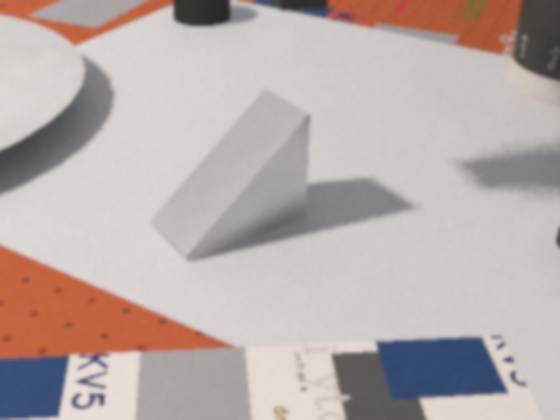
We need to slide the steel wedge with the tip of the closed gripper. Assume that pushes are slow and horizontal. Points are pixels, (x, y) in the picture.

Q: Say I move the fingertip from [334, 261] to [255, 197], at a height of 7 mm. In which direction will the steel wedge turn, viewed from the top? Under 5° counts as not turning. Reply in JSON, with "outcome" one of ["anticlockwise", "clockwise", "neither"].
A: {"outcome": "anticlockwise"}
